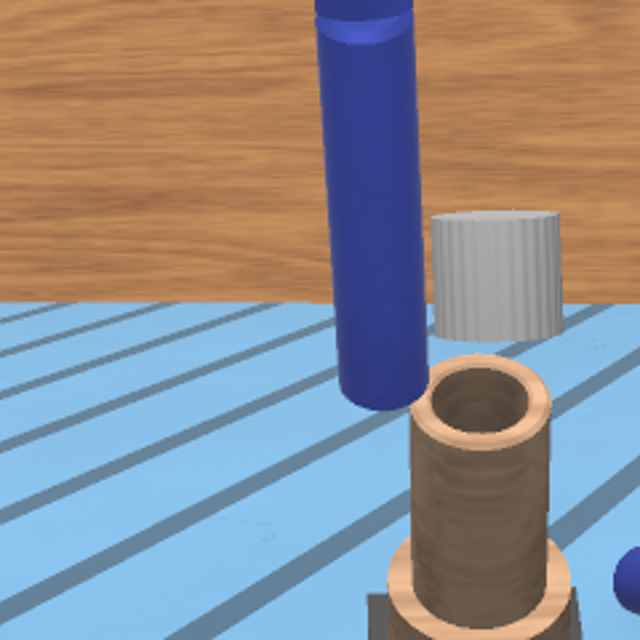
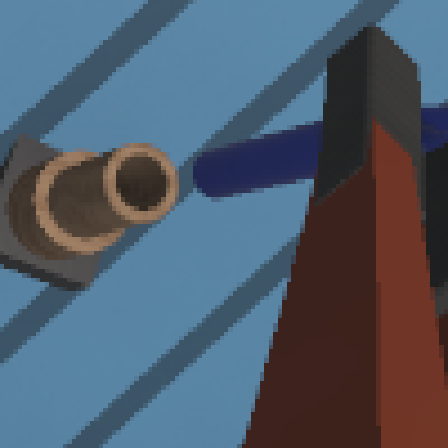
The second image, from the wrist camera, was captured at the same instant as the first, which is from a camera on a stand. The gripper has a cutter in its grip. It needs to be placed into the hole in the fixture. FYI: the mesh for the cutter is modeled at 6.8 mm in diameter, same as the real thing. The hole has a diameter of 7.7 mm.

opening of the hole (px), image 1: [480, 397]
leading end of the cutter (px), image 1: [384, 387]
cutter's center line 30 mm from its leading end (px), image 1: [366, 58]
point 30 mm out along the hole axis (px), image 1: [482, 83]
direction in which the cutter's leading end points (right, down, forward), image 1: [0.06, 0.83, 0.56]
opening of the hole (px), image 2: [142, 181]
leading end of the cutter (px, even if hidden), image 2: [212, 174]
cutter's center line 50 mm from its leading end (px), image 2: [426, 123]
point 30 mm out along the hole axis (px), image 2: [249, 146]
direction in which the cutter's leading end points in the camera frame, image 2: [-0.60, 0.11, 0.79]
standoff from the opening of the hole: 4.5 mm
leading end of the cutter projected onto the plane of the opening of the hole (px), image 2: [197, 179]
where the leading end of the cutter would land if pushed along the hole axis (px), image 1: [385, 431]
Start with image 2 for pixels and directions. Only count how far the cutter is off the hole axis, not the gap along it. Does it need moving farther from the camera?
No.
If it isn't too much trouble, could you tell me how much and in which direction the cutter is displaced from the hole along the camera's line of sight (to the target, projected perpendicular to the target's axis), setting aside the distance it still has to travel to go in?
8.0 mm away from the camera
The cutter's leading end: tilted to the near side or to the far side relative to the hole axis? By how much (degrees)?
0°
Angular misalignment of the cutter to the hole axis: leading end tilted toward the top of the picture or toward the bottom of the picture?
up
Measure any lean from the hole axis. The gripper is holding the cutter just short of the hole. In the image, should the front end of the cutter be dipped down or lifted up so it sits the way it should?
down
